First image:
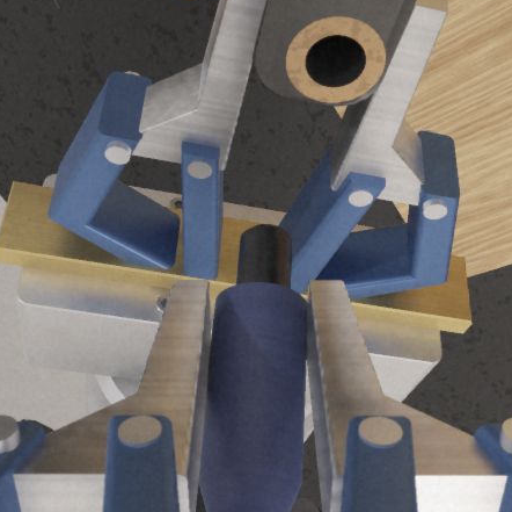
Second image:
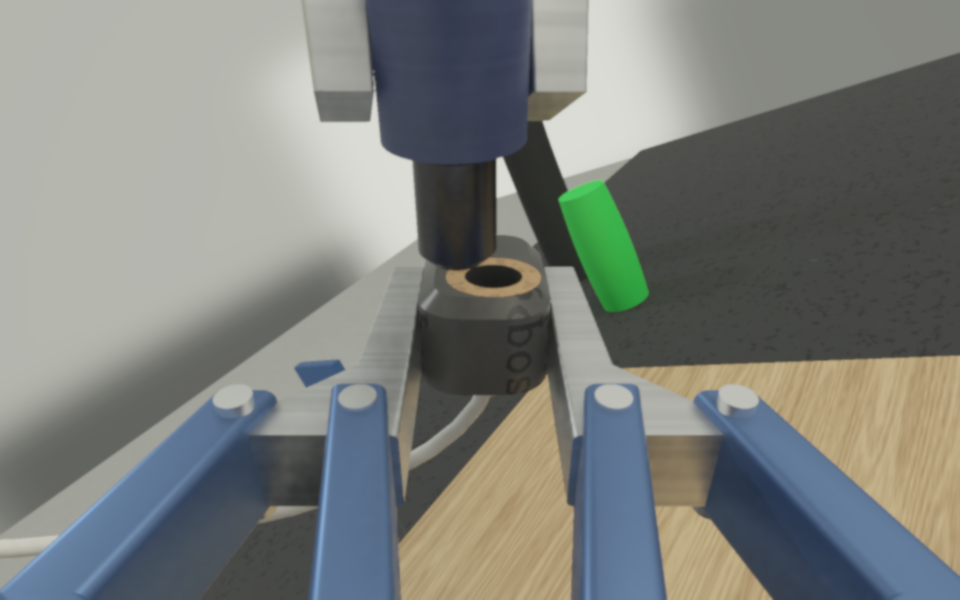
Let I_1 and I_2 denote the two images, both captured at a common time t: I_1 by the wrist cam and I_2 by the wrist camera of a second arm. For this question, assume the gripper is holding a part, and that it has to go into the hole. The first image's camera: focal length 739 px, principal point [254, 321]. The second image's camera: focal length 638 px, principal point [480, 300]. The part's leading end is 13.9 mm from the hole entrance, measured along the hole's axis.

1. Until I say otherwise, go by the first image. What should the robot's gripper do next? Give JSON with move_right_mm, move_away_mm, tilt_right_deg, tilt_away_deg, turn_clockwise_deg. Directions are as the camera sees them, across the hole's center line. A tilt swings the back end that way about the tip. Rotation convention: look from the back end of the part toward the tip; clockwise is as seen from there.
{"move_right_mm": 11.0, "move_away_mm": -23.6, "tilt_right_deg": 2, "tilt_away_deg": -7, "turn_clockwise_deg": 0}
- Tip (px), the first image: [266, 234]
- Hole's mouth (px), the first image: [335, 61]
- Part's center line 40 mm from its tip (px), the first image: [250, 464]
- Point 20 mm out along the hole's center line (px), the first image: [339, 151]
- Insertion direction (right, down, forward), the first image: [0.03, -0.82, 0.58]
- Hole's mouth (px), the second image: [493, 276]
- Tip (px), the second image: [457, 257]
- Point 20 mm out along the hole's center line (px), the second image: [494, 151]
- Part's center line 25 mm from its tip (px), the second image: [450, 21]
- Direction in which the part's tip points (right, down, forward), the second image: [0.01, 0.84, 0.55]
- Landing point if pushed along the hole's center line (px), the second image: [459, 360]
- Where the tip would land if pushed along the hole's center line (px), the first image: [268, 176]
